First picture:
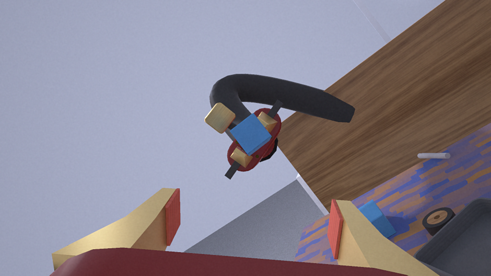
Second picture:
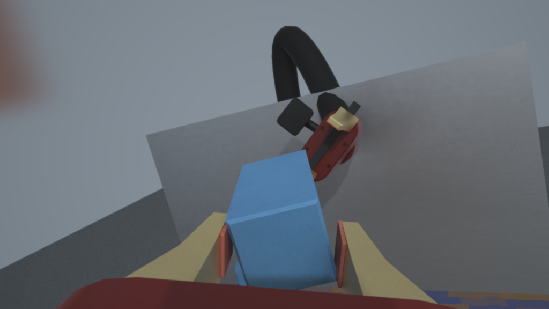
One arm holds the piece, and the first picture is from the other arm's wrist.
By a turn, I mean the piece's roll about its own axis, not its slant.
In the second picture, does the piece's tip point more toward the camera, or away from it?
Away
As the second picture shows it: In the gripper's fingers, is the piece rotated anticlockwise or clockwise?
Anticlockwise
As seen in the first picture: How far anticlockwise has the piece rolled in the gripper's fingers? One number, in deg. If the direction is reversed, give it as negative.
-17
